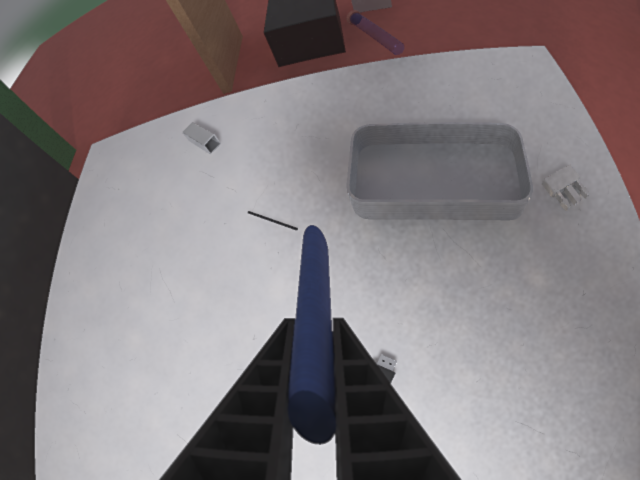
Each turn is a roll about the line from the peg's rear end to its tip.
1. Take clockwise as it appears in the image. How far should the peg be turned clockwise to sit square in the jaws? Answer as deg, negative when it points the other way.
9
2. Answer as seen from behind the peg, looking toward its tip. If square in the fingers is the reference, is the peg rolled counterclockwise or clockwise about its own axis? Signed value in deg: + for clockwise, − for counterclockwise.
-9
